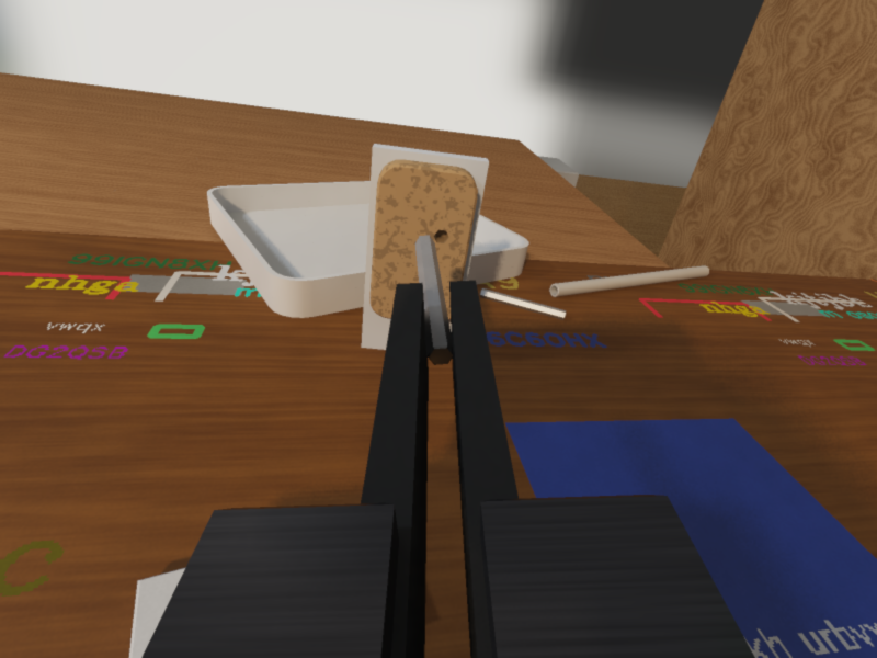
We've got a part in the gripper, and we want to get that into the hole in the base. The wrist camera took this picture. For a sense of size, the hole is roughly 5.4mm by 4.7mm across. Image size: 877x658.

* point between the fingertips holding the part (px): [438, 328]
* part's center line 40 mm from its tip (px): [438, 340]
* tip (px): [424, 242]
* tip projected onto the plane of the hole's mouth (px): [424, 198]
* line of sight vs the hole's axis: 20°
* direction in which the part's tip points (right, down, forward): [-0.08, -0.61, 0.79]
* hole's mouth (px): [441, 236]
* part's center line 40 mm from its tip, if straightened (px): [425, 323]

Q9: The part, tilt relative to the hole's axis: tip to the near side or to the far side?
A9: near side

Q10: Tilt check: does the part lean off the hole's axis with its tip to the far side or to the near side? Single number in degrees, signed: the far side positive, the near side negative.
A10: -6

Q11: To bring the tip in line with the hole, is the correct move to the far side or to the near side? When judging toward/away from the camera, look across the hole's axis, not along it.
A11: far side

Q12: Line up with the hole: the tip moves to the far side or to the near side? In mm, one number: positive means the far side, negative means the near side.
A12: 13

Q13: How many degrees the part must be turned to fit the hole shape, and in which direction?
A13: 10° clockwise

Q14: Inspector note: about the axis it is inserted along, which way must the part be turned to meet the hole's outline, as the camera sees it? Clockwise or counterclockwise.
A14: clockwise

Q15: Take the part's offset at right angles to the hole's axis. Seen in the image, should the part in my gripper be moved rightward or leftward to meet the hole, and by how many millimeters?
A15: Rightward, 5 mm

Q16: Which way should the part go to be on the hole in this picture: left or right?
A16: right
